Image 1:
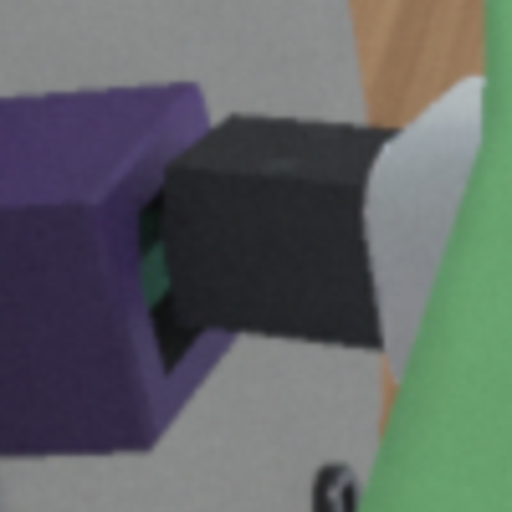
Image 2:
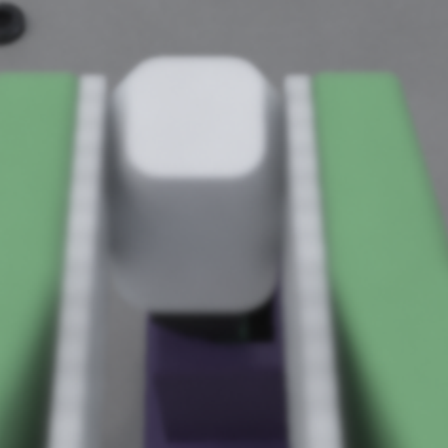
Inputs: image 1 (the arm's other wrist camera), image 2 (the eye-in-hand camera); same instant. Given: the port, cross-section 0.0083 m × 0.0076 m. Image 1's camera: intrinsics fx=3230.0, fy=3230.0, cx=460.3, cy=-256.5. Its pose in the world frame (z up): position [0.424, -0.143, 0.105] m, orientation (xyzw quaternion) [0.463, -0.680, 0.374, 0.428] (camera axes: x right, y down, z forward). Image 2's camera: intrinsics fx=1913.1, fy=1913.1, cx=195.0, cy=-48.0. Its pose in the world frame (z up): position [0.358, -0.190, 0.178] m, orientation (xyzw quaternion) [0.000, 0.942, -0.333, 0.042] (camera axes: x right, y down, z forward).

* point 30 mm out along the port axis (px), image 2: [199, 90]
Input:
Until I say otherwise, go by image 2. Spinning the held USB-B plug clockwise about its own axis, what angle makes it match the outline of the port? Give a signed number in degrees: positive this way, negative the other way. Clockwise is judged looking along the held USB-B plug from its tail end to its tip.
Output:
0.0
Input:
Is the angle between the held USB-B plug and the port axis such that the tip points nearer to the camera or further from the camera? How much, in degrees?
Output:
10.8° further
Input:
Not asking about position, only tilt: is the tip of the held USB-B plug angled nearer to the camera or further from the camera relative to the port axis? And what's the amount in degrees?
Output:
10.8° further
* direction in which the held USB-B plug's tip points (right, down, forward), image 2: [0.00, 0.48, 0.88]
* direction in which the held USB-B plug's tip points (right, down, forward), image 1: [-0.87, -0.02, 0.49]
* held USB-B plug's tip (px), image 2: [195, 290]
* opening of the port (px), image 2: [228, 298]
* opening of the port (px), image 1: [181, 261]
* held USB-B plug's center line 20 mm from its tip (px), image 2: [195, 200]
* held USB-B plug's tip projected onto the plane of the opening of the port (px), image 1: [165, 214]
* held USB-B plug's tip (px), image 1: [207, 211]
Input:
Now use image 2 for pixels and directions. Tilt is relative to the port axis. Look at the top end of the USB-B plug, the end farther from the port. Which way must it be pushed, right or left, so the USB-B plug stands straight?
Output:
Left
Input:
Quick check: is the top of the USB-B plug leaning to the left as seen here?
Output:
No.
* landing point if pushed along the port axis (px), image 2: [197, 303]
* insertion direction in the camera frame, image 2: [0.08, 0.63, 0.77]
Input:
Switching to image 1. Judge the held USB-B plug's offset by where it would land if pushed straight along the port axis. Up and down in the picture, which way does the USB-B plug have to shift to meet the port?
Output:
Down
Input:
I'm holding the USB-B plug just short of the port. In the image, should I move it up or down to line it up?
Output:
down
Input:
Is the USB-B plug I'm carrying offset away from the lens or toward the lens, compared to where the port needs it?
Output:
It's offset toward the lens.
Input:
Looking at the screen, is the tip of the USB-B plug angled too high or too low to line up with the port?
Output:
Too high
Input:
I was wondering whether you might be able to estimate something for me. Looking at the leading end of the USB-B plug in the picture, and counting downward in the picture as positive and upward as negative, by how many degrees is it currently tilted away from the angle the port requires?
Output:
-8.4°
